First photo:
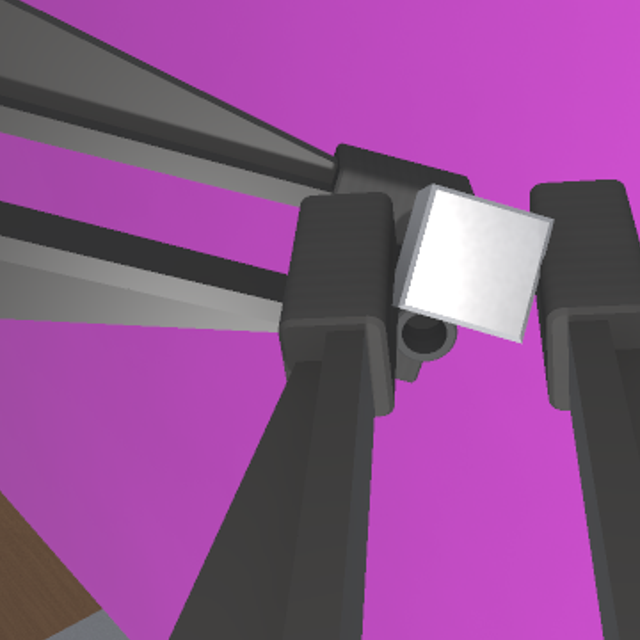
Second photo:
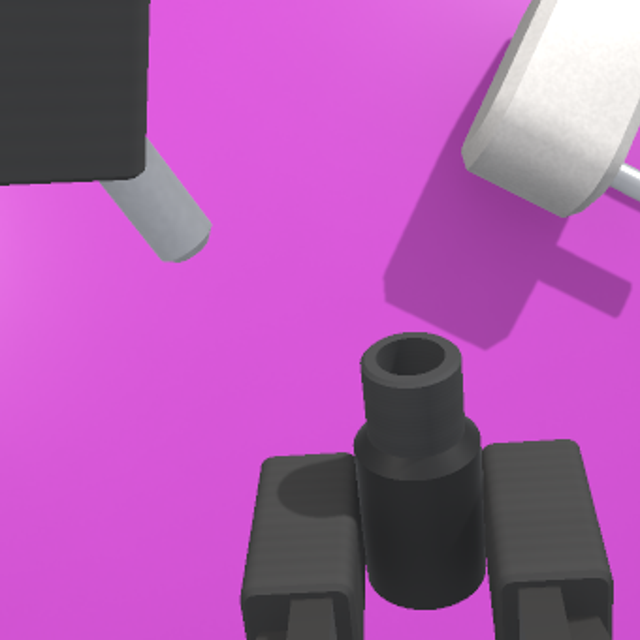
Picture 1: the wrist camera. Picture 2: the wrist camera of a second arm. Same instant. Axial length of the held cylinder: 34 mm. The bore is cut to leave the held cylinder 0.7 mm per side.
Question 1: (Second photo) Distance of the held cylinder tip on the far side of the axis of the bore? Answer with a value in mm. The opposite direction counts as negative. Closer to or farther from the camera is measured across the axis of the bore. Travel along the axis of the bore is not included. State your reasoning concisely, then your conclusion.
The second photo: tip at (191, 248), bore at (410, 356)
The first photo: tip at (430, 264), bore at (424, 333)
Let g be the gap along the axis, d the offset away from the second photo's camera, and s the offset to the right in the second photo
s ≈ -18.2 mm
In the second photo it looks 10.6 mm out along the axis: 0.84 g + 0.54 d + 0.05 s = 10.6
In the first photo it looks 1.5 mm across the axis (right is positive): 0.96 d - 0.27 s = 1.5
Solving: g = 16.0 mm, d = -3.6 mm
Answer: -3.6
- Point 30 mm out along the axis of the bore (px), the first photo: (434, 454)
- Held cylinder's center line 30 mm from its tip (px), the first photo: (470, 263)
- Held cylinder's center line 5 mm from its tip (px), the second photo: (156, 203)
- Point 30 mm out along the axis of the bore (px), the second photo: (386, 46)
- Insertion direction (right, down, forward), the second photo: [0.10, 0.83, 0.55]
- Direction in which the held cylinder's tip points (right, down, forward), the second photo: [0.52, 0.70, 0.49]
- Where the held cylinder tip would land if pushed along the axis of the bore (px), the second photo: (219, 400)
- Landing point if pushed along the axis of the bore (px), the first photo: (425, 215)
